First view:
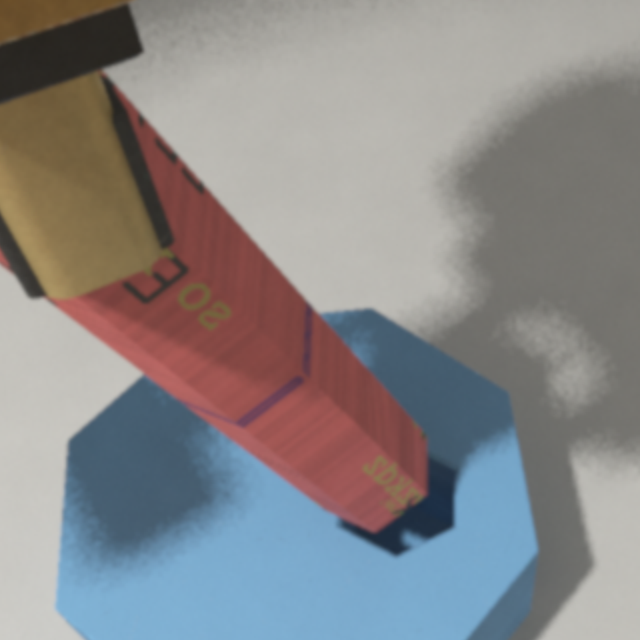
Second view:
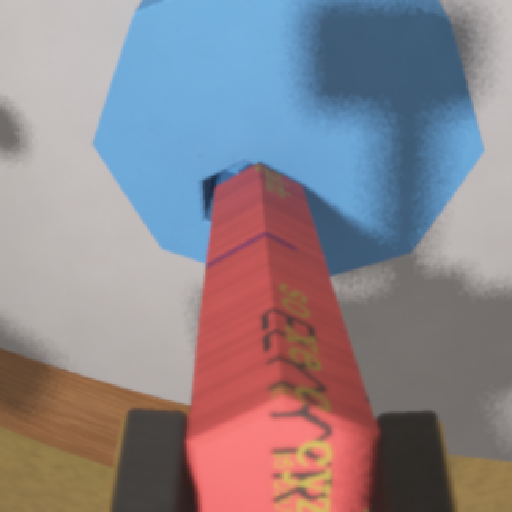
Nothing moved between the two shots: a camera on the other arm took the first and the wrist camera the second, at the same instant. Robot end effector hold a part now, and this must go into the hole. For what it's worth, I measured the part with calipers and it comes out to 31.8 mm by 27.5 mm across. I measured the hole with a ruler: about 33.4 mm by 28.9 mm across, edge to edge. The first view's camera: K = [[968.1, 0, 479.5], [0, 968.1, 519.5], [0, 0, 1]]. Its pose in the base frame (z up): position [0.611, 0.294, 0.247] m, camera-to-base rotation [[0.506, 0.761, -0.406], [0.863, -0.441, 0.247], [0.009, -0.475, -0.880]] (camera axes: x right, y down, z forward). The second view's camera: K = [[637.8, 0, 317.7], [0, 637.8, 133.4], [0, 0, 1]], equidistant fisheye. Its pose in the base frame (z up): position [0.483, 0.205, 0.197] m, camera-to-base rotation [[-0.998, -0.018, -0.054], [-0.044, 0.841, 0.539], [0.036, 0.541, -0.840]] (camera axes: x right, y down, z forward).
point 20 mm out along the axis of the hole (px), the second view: (242, 243)
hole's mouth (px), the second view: (246, 203)
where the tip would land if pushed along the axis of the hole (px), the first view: (379, 487)
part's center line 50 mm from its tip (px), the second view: (264, 274)
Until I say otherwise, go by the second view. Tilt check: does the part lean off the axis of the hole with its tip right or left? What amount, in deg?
left, 2 degrees
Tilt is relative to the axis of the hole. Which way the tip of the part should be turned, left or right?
It should be turned to the right.
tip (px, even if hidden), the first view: (377, 475)
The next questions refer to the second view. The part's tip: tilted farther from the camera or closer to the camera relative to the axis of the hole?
farther
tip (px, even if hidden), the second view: (259, 208)
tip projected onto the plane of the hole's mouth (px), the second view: (259, 196)
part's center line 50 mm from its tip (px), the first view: (276, 382)
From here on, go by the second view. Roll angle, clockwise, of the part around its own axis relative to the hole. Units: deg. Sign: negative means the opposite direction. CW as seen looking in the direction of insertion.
0
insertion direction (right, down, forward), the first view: [-0.01, 0.47, 0.88]
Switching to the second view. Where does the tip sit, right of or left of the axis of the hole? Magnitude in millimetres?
right, 4.3 mm
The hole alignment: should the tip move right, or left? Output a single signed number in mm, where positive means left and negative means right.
4.3
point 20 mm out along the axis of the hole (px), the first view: (393, 454)
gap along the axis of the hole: 6.3 mm
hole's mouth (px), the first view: (398, 496)
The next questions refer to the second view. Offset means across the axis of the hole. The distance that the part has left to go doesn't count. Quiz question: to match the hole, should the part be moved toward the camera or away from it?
Away from it
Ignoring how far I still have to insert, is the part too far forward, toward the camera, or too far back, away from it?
It's too far forward.
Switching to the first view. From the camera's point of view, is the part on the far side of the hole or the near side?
The far side
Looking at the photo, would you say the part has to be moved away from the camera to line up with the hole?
No
